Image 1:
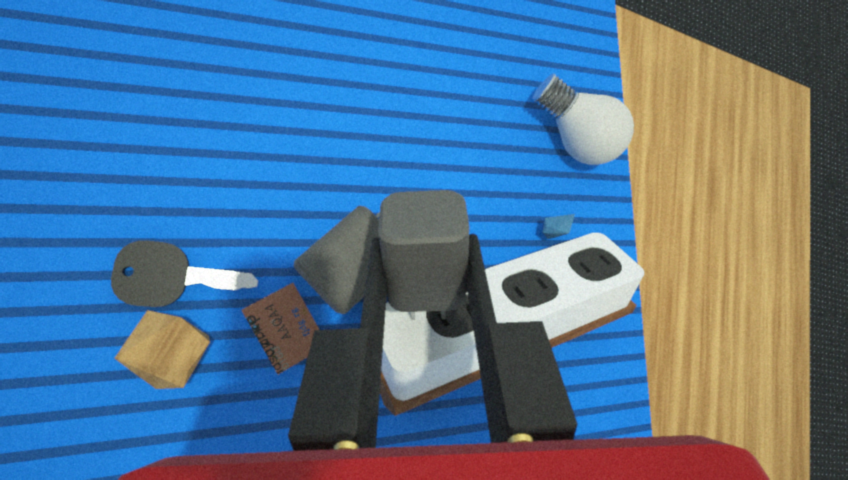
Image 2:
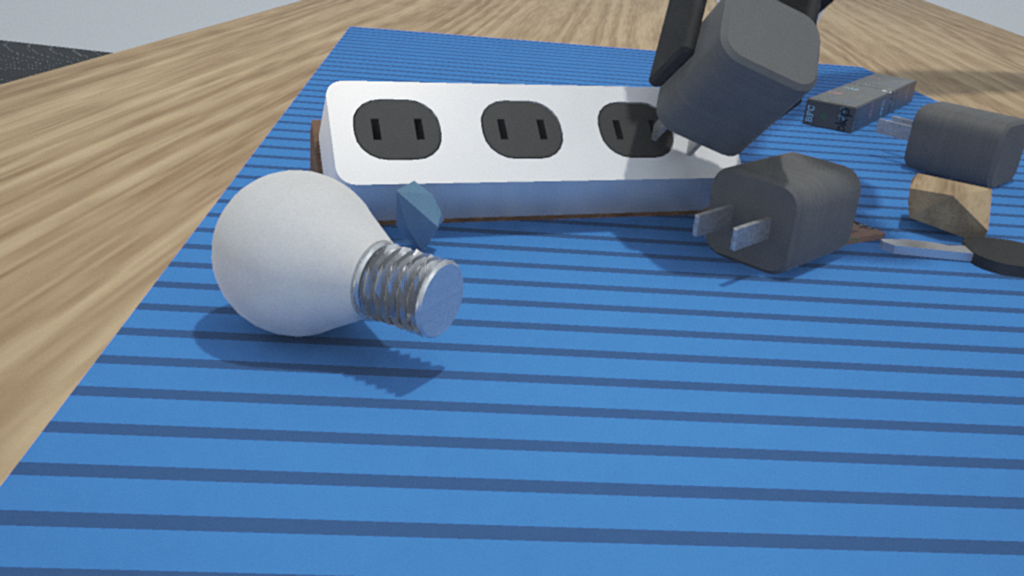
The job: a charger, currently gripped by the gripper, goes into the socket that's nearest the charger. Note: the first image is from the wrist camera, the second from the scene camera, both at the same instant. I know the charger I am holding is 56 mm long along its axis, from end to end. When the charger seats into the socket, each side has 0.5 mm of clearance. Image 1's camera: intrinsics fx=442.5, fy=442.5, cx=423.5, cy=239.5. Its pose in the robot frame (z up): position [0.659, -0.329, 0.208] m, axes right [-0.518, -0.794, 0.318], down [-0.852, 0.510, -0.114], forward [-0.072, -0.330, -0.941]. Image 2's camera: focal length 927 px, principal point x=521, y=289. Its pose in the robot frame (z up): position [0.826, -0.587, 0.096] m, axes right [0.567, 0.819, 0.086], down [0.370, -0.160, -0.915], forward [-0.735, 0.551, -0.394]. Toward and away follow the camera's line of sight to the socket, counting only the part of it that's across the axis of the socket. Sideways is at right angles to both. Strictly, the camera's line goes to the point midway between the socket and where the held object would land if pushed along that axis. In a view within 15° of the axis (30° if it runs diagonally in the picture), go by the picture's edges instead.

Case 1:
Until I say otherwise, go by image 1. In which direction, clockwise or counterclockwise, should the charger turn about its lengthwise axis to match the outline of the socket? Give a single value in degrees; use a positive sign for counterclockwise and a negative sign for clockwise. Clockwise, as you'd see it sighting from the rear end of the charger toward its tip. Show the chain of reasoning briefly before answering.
Across its tip, its midline runs from x=411, y=314 to x=445, y=313
Matched to the socket, that would run from x=413, y=320 to x=443, y=308
So it's rolled about 24° clockwise
Answer: 24
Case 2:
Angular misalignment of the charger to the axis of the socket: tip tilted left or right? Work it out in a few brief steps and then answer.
Tip at x=428, y=314
50 mm back along its center line: x=423, y=225
If it were straight, that would be at x=434, y=225
The difference has a component of 10.3 px left
At about 2.85 px/mm, that's 10.3 / 2.85 = 3.6 mm
Its rear end leans asin(3.6 / 50) = 4° that way, so its tip points right
Answer: right
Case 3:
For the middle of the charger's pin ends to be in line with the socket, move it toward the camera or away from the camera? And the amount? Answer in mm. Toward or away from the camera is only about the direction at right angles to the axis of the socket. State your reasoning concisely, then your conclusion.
Image 1: tip at x=428, y=314, socket at x=456, y=314
Image 2: tip at x=671, y=140, socket at x=636, y=129
Let g be the gap along the axis, d the offset away from image 1's camera, and s the offset to the right in image 1
s ≈ -12.0 mm
In image 1 it looks -1.6 mm out along the axis: 0.62 g + 0.78 d + 0.04 s = -1.6
In image 2 it looks 3.6 mm out along the axis: 0.66 g - 0.73 d - 0.15 s = 3.6
Solving: g = 0.6 mm, d = -1.9 mm
Answer: away, 1.9 mm
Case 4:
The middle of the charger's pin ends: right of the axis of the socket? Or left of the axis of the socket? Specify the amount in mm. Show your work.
Tip at x=428, y=314, socket at x=456, y=314
Gap along the axis ≈ 0.6 mm
Pushed straight in, it lands at x=428, y=315
Its miss has a component of 28.0 px left
Scale that way ≈ 2.34 px/mm
Offset = 28.0 / 2.34 = 12.0 mm
Answer: left, 12.0 mm
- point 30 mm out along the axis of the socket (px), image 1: x=463, y=265
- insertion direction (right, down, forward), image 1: [-0.03, 0.74, 0.68]
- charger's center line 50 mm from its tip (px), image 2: x=762, y=47
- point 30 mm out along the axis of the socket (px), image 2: x=677, y=72
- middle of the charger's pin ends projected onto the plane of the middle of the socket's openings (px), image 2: x=670, y=142
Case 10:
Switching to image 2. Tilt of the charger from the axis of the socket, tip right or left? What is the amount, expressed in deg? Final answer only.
left, 4 deg
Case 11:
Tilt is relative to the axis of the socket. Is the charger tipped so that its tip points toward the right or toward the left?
Its tip points toward the left.
